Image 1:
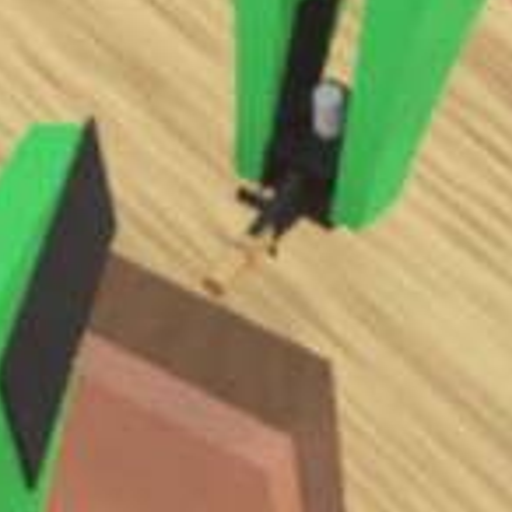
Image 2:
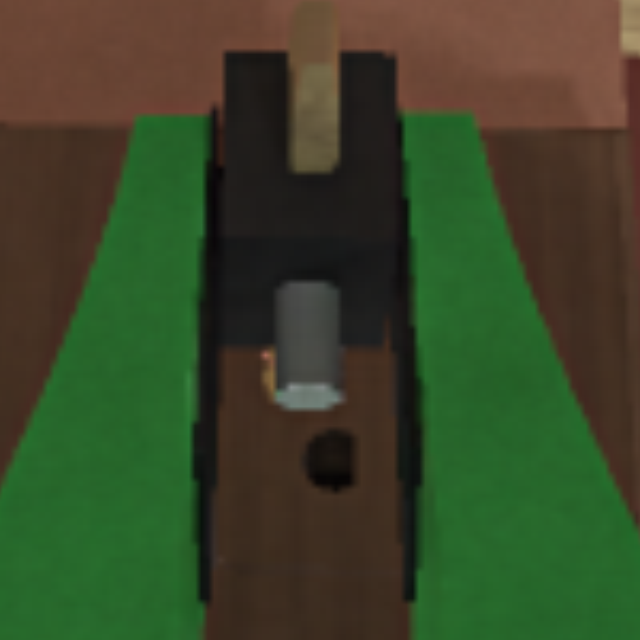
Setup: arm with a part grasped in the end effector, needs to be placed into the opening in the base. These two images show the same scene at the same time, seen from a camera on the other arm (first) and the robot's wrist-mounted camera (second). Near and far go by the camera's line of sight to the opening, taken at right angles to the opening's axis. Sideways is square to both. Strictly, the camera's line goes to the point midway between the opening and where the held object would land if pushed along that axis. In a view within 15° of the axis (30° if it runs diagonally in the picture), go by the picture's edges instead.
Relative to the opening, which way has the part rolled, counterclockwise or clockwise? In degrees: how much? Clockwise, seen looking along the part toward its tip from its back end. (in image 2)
Unclear from this view: probably between 9 degrees clockwise and 19 degrees counterclockwise. A closer look or another angle would help.
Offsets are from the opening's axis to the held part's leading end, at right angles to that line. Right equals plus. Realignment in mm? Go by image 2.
3.3 mm
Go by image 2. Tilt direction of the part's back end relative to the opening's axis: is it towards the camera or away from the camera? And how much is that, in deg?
0 degrees
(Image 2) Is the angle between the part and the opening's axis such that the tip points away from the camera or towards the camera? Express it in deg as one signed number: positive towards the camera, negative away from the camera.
0
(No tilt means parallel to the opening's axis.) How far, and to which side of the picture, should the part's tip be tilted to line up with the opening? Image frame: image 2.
2° to the right
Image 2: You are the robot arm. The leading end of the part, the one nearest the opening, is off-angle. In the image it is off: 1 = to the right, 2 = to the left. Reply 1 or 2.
2
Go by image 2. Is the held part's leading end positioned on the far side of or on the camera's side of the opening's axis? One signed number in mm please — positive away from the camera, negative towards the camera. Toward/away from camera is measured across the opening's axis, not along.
2.6
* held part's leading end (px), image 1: (215, 288)
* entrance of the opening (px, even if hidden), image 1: (190, 341)
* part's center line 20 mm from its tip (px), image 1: (294, 196)
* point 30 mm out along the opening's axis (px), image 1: (306, 195)
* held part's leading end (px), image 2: (293, 380)
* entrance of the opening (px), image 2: (334, 460)
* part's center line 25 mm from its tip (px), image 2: (304, 236)
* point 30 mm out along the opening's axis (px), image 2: (337, 304)
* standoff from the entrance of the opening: 10.5 mm
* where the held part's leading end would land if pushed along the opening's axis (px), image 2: (295, 430)
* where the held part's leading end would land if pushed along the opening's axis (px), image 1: (173, 340)
